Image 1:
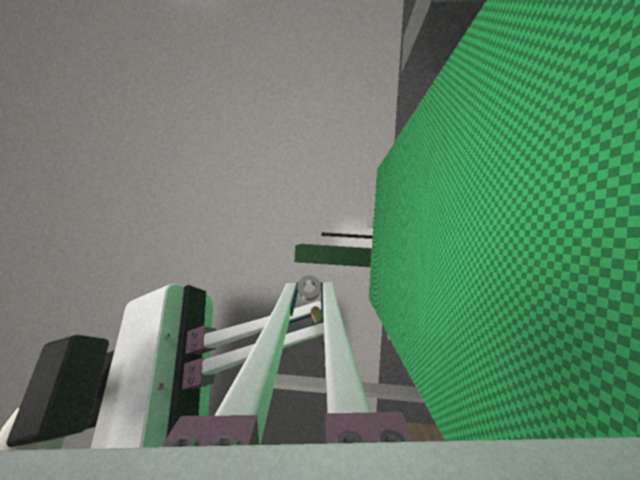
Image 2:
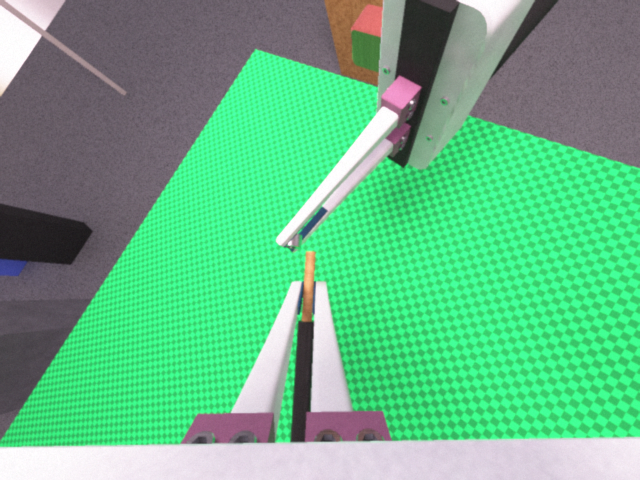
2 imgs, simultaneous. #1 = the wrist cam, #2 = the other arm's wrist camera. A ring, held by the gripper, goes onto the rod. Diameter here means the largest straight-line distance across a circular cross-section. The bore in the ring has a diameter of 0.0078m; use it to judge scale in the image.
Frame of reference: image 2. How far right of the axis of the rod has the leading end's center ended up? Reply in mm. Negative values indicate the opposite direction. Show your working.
Leading end at x=290, y=247, rod at x=310, y=252
Gap along the axis ≈ 2.3 mm
Pushed straight on, it lands at x=289, y=250
Its miss has a component of 21.0 px left
Scale that way ≈ 1.58 px/mm
Offset = 21.0 / 1.58 = 13.3 mm
=> -13.3
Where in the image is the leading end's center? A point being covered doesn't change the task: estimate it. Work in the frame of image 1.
x=309, y=289
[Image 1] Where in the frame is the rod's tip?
x=315, y=311
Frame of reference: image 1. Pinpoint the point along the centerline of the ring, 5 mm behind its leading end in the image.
x=309, y=287
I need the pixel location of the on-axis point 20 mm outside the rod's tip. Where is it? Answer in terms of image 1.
x=312, y=303
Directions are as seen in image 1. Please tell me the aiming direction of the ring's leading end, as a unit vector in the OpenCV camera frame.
[0.01, 0.47, 0.88]
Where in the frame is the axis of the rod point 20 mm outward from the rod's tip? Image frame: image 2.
x=312, y=221
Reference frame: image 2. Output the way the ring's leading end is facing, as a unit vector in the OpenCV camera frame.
[-0.08, 0.98, -0.20]
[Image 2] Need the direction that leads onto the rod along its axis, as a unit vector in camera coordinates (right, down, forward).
[-0.05, 0.99, -0.16]
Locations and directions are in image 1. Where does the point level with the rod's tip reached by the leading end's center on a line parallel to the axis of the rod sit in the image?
x=309, y=290
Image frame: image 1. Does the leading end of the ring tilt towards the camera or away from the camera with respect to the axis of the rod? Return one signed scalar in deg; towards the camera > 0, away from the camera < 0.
-2
